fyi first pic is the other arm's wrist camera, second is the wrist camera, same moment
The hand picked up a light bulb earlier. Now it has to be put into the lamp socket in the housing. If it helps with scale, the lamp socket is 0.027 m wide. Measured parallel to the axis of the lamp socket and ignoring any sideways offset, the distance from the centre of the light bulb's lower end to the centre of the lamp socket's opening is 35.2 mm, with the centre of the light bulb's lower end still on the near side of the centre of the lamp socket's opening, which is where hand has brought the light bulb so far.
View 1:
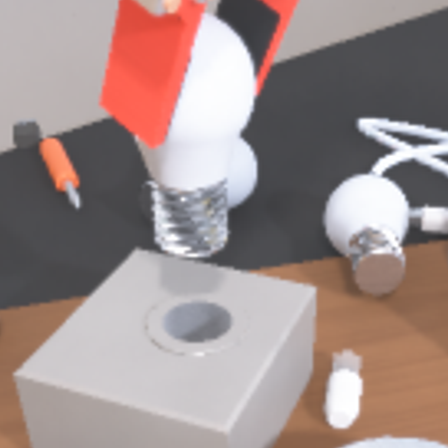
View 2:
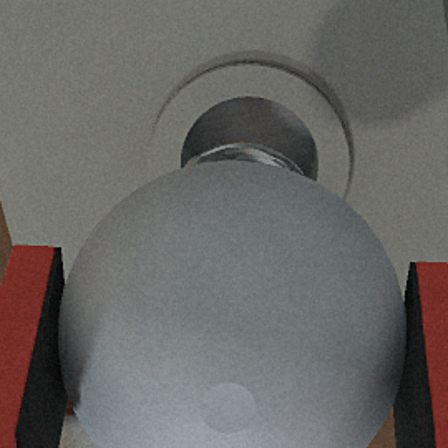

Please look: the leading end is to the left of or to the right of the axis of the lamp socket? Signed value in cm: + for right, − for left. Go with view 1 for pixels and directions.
-0.03
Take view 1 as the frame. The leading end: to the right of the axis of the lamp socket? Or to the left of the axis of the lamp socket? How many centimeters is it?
left, 0.03 cm
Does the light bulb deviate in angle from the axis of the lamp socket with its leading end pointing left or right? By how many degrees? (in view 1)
0 degrees
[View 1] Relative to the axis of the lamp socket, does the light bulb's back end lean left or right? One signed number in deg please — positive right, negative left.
0
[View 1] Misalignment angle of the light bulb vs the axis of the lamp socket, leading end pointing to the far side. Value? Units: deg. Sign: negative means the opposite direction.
0
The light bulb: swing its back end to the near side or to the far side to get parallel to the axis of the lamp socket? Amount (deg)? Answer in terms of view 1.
0 degrees
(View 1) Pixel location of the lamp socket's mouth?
(197, 321)
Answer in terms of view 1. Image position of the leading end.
(192, 240)
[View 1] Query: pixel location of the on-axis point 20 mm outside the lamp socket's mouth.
(195, 276)
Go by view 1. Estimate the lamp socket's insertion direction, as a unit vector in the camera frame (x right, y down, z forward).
[0.01, 0.75, 0.66]
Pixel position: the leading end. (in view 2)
(242, 214)
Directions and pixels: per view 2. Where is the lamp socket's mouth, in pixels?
(249, 165)
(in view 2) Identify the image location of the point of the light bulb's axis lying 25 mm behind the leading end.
(239, 261)
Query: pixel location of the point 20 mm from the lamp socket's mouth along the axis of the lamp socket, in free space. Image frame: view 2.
(247, 191)
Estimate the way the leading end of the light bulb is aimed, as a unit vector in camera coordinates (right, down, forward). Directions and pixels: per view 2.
[-0.02, -0.33, 0.94]
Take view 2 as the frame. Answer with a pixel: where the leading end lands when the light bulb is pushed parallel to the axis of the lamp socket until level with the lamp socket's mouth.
(248, 164)
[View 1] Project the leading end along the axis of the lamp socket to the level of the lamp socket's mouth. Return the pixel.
(196, 321)
